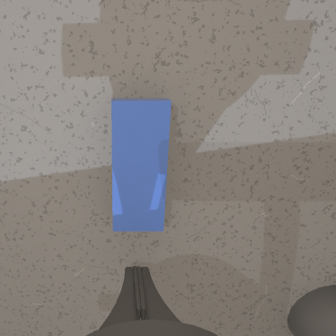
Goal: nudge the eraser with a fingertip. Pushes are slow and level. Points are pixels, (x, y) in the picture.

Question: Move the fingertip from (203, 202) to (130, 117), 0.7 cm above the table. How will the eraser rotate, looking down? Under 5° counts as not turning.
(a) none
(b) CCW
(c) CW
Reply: b
